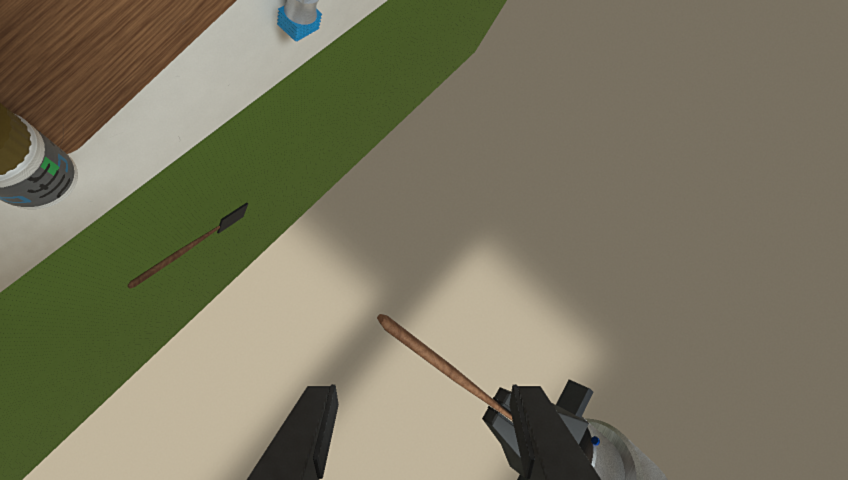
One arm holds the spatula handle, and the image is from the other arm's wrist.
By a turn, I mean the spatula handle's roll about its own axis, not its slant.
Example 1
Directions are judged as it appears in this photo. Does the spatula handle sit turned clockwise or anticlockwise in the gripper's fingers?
clockwise
